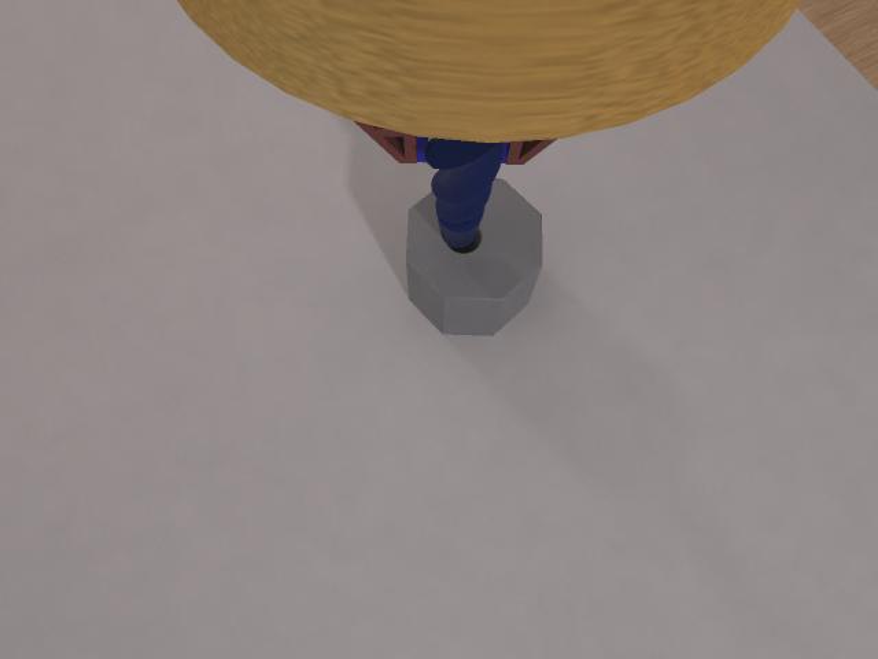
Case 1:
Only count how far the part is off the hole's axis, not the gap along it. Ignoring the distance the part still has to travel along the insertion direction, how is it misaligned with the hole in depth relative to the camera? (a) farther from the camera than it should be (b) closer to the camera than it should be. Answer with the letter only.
b
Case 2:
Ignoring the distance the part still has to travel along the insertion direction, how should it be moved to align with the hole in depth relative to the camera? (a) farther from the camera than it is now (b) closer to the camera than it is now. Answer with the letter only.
a
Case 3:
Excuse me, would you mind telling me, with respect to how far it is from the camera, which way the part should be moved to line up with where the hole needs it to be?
Farther from the camera
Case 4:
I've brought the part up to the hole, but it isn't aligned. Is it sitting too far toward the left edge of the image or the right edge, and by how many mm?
The left edge, 1.9 mm
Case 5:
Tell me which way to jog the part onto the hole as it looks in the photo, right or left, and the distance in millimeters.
Right, 1.9 millimeters
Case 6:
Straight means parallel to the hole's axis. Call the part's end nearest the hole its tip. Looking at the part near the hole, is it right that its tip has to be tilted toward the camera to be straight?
Yes
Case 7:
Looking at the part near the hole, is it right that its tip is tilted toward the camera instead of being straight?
No
